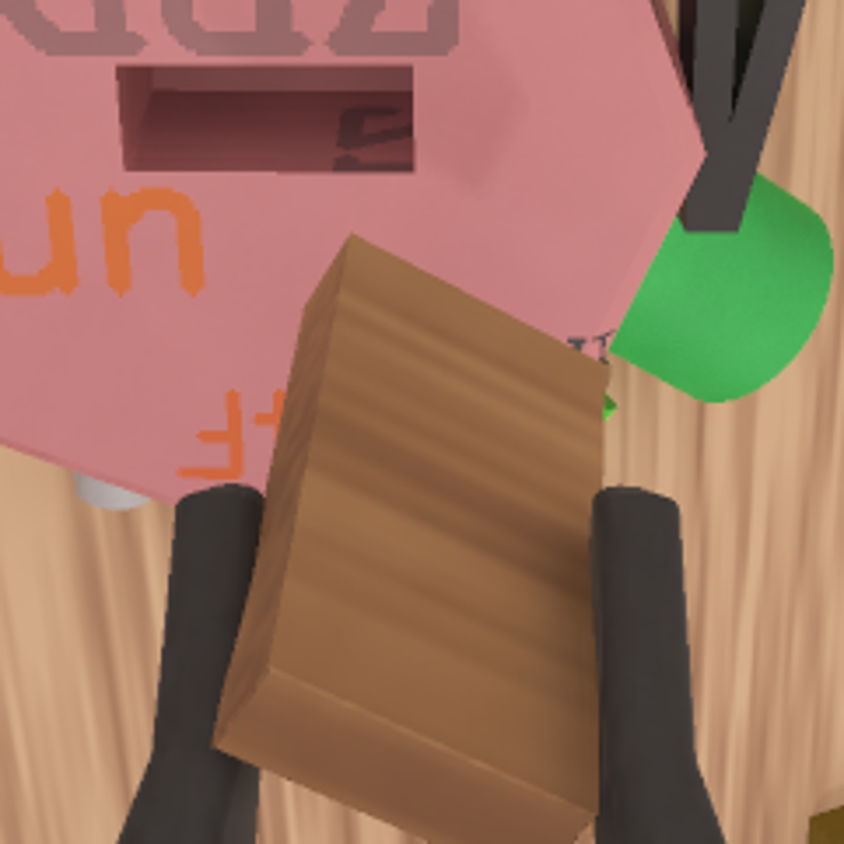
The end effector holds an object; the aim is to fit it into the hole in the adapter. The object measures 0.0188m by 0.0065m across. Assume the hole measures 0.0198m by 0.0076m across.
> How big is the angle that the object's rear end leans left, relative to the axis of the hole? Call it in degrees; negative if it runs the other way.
2
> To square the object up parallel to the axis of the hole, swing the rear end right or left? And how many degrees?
Right, 2 degrees
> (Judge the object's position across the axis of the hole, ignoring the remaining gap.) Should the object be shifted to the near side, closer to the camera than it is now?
Yes
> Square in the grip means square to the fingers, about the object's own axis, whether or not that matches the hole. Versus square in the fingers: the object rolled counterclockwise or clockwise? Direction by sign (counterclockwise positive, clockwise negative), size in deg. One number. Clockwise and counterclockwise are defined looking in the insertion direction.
-29
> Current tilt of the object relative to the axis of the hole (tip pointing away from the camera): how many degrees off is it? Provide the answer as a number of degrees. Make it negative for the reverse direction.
-8
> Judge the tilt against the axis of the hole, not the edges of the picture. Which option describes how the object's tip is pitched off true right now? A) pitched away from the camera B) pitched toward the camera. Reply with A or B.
B
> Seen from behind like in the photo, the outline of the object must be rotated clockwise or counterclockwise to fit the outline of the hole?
counterclockwise
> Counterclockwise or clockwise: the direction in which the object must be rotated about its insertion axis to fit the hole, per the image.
counterclockwise
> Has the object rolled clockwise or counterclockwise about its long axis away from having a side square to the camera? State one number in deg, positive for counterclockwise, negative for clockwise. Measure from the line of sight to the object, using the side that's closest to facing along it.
-24
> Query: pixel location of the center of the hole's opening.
(266, 119)
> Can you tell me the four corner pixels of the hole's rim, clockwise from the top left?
(115, 64), (413, 64), (414, 172), (123, 172)
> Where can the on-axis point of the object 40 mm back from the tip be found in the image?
(406, 767)
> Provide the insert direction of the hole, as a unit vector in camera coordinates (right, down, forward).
[0.02, -0.53, 0.85]
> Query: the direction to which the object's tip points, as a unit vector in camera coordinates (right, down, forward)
[0.07, -0.64, 0.77]
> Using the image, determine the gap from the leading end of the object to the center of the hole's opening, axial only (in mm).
12.4 mm
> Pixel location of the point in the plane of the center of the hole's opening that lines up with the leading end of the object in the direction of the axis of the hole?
(456, 256)
